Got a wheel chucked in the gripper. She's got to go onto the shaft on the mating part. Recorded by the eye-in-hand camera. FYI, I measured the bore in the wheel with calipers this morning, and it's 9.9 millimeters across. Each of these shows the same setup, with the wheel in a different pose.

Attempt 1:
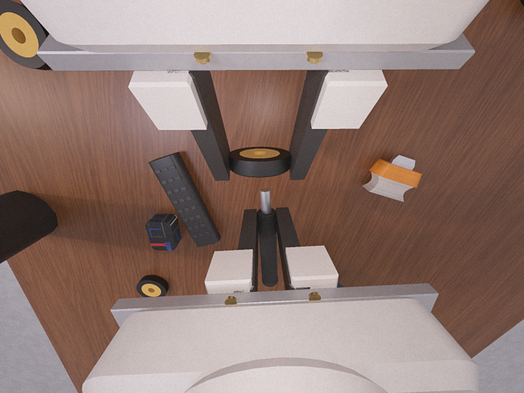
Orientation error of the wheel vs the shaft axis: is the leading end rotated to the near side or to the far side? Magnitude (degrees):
2° to the far side
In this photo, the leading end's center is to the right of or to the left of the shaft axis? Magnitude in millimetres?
3.1 mm left
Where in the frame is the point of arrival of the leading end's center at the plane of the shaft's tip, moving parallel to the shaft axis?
(261, 191)
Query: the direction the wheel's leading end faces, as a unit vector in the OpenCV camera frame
[0.01, 0.89, 0.45]

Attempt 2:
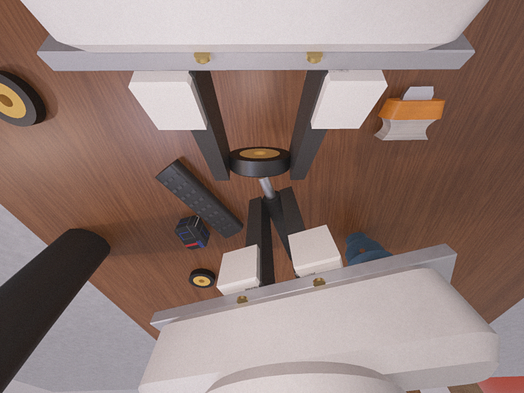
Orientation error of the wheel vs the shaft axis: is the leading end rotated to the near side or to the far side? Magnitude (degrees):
3° to the near side
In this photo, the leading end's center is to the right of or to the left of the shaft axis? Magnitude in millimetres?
0.5 mm right
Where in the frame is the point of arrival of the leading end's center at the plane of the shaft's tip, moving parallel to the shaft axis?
(263, 176)
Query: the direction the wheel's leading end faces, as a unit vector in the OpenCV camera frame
[0.01, 0.89, 0.45]

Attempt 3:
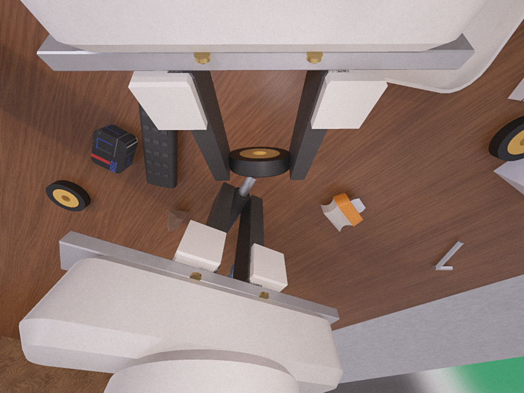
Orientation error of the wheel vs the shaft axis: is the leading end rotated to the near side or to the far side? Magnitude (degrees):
3° to the near side
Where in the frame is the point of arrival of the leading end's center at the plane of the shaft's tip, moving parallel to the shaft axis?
(252, 179)
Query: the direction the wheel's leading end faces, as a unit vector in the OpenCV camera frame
[0.01, 0.89, 0.45]

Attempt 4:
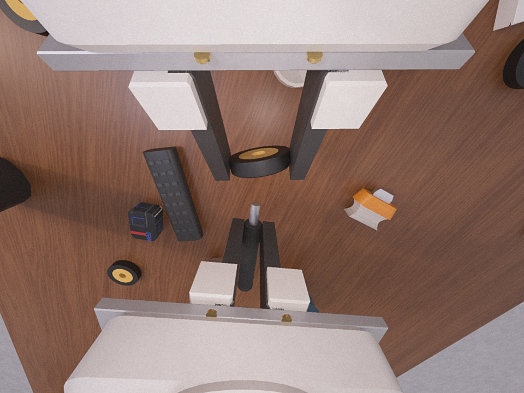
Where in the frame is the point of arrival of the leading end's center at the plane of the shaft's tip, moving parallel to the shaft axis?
(255, 205)
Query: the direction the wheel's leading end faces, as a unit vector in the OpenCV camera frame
[0.16, 0.89, 0.43]

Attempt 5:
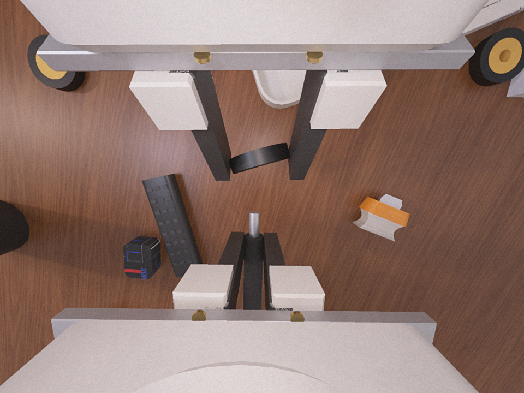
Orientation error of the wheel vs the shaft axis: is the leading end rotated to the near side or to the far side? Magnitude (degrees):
3° to the near side
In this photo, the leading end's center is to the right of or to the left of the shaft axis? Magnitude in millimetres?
4.4 mm right
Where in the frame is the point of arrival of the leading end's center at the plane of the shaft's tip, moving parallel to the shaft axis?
(260, 212)
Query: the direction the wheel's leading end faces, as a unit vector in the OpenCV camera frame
[0.27, 0.95, 0.14]

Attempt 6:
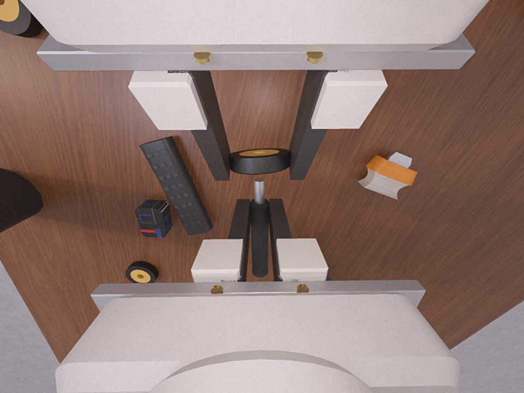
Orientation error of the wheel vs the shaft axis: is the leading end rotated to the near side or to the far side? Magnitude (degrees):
5° to the near side
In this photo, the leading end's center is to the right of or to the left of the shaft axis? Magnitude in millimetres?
0.6 mm right
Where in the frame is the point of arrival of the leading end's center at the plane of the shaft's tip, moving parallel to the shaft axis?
(260, 180)
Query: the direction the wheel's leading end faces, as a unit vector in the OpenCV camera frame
[0.06, 0.93, 0.37]

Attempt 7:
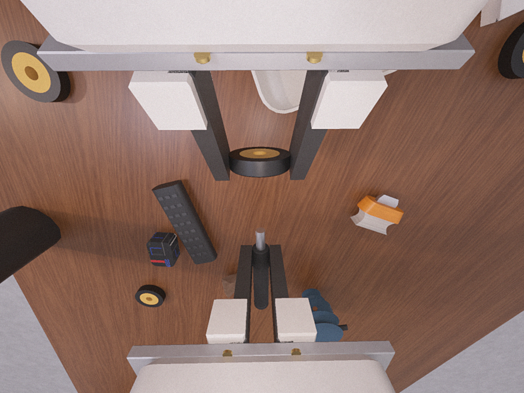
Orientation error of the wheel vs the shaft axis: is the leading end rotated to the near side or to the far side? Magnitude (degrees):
0°
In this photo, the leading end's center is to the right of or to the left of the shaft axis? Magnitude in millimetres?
0.0 mm
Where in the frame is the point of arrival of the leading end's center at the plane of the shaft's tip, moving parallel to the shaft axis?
(260, 230)
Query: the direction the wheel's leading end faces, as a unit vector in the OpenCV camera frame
[0.01, 0.89, 0.45]

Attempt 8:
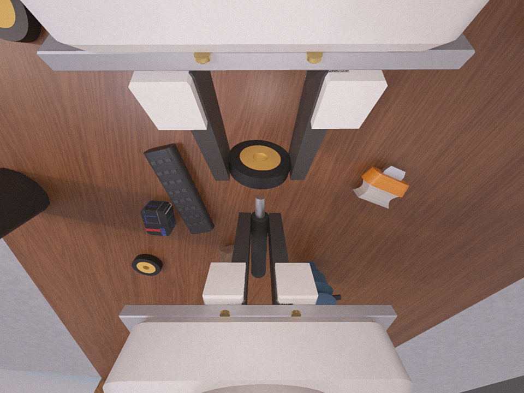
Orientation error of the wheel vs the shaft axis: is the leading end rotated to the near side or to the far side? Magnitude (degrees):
15° to the far side
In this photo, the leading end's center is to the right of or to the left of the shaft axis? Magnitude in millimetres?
1.5 mm left
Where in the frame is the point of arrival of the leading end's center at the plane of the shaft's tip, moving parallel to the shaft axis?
(258, 198)
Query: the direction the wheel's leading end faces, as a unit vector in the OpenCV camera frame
[-0.10, 0.67, 0.74]
